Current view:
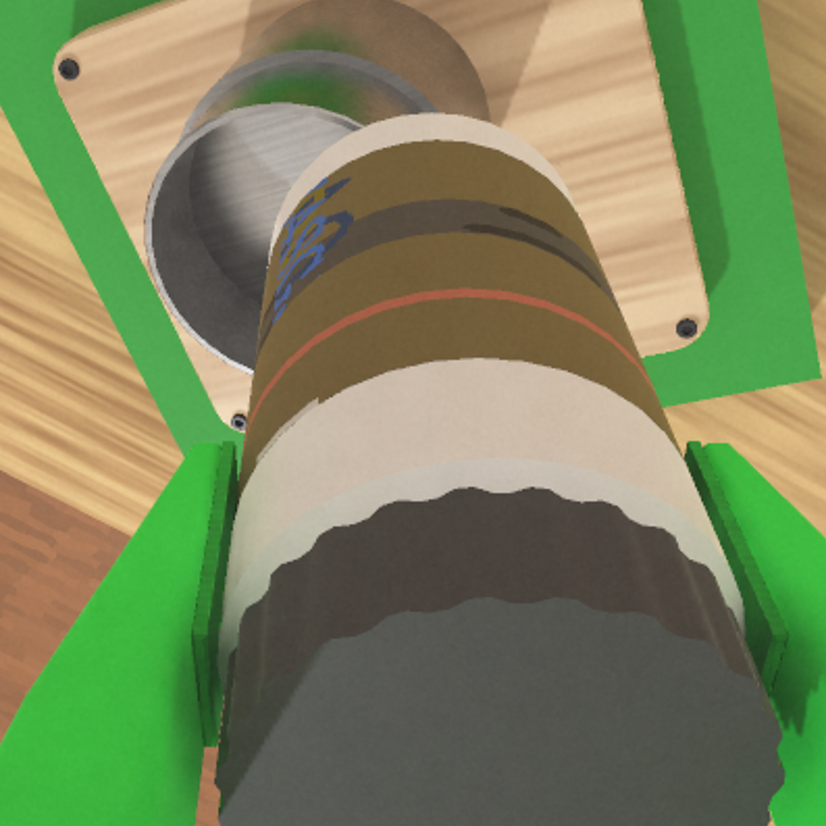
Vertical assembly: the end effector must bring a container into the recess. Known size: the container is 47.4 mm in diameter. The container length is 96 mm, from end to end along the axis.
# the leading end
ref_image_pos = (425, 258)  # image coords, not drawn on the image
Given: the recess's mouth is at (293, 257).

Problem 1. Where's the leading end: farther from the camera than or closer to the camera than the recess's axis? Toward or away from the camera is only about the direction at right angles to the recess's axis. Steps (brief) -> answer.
Leading end at (425, 258), recess at (293, 257)
Gap along the axis ≈ 6.8 mm
Pushed straight in, it lands at (430, 239)
Its miss has a component of 67.7 px closer to the camera
Scale that way ≈ 5.51 px/mm
Offset = 67.7 / 5.51 = 12.3 mm
Final answer: closer

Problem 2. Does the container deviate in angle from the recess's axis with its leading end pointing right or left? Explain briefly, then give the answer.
Leading end at (425, 258)
50 mm back along its center line: (451, 454)
If it were straight, that would be at (371, 449)
The difference has a component of 75.1 px right
At about 8.64 px/mm, that's 75.1 / 8.64 = 8.7 mm
Its back end leans asin(8.7 / 50) = 10° that way, so its leading end points left
Final answer: left
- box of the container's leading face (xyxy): [284, 122, 565, 376]
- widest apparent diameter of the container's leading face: 282 px
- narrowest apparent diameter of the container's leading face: 252 px
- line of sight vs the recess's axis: 30°
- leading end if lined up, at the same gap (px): (283, 276)
